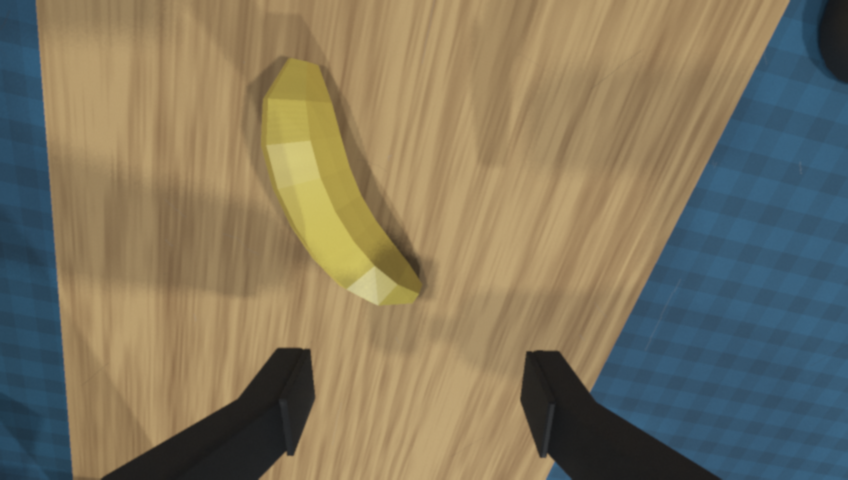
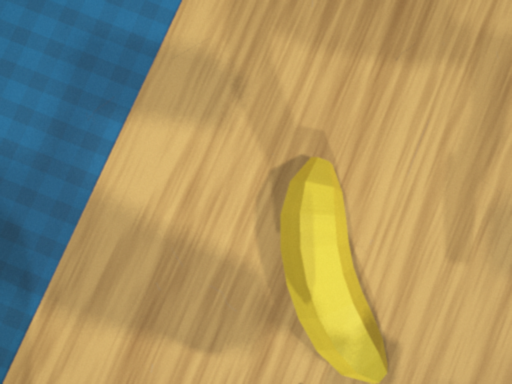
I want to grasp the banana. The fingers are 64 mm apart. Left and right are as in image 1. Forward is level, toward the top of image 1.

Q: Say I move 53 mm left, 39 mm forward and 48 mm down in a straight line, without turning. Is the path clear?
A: No.
